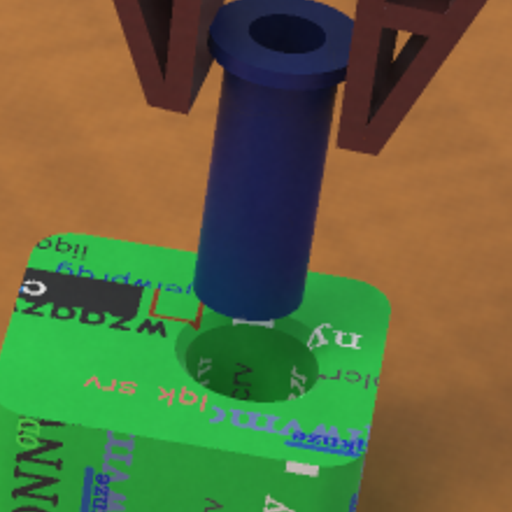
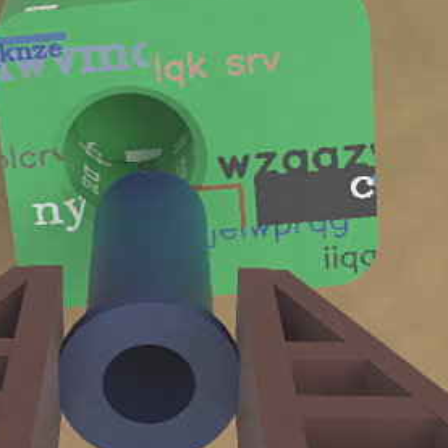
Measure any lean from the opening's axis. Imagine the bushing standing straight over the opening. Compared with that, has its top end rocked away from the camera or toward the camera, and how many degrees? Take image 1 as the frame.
Away from the camera, 2 degrees.

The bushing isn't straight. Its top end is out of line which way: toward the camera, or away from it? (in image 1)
away

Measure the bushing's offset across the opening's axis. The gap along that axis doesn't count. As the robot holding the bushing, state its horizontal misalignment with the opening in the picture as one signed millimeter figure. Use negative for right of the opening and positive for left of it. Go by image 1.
+1.7 mm

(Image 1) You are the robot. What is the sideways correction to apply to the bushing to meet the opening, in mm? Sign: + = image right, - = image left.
+1.7 mm

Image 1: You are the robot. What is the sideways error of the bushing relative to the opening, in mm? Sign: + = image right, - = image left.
-1.7 mm

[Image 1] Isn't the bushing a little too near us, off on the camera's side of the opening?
No
